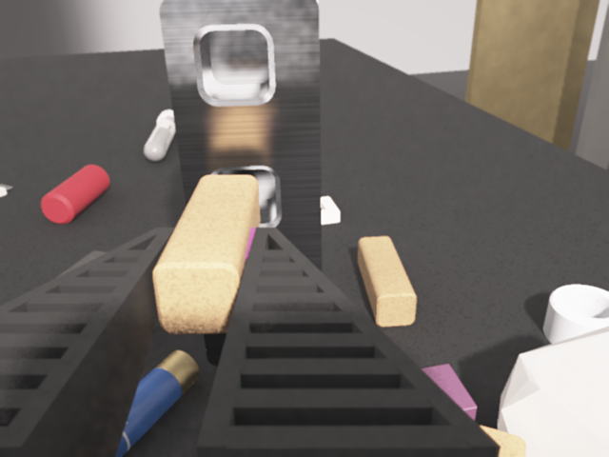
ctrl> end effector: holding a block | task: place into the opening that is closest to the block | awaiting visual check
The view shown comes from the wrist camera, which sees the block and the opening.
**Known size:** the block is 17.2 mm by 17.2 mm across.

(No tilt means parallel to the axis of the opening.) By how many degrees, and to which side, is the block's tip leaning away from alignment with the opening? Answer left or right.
2 degrees, right

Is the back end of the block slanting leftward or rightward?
It slants leftward.

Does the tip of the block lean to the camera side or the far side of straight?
It leans to the far side, by 2°.

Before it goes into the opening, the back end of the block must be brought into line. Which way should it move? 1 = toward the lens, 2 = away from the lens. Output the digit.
2

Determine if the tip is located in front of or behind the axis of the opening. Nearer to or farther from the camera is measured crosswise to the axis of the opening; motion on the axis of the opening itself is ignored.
In front

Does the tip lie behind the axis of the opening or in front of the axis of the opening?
In front

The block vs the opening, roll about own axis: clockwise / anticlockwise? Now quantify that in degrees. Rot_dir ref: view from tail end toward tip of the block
1° clockwise
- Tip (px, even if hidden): [230, 201]
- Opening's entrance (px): [245, 199]
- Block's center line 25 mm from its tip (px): [217, 239]
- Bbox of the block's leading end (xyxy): [201, 176, 257, 225]
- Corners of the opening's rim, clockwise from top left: [212, 172], [274, 170], [277, 225], [218, 227]
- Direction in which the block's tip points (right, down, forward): [0.00, -0.42, 0.91]
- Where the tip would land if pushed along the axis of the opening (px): [233, 185]
